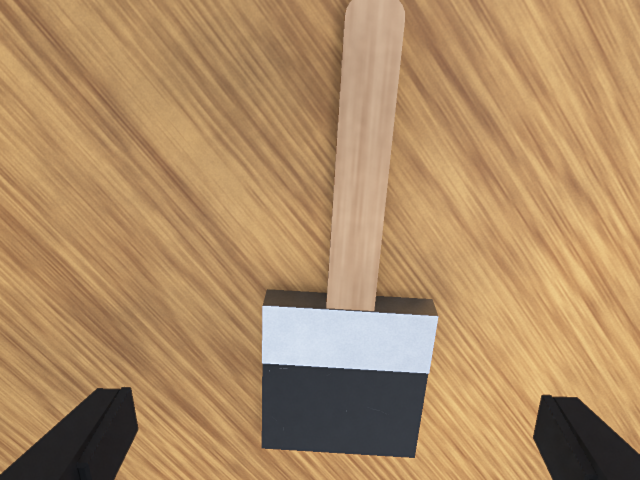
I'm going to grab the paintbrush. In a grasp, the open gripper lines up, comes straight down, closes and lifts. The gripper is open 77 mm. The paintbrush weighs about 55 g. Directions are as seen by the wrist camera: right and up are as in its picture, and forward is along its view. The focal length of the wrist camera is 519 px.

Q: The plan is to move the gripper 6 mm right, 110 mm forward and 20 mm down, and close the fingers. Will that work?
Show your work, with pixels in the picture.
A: Open fingertips: [245, 368] and [435, 371]
Their height above the table: 8 mm
Way in: clear.
The fingers overlap it by 5 mm from their tips.
Width at the pads: 65 mm
Once gripped, the pads press on it head-on.
Weight: about 55 g
Center of mass: [348, 314], 24 mm horizontally from the middle of where it's gripped
The pads can hold that.
Answer: Yes

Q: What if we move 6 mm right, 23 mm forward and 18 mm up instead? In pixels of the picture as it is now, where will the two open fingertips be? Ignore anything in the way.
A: [194, 301] and [519, 305]

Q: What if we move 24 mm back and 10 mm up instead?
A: [79, 395] and [604, 405]

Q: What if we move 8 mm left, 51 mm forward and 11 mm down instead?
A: [168, 388] and [433, 392]

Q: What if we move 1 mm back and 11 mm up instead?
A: [134, 354] and [538, 360]

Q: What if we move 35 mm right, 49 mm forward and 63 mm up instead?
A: [318, 135] and [588, 136]

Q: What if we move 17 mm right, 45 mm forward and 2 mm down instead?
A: [254, 361] and [530, 365]

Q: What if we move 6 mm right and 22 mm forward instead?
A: [192, 378] and [522, 383]
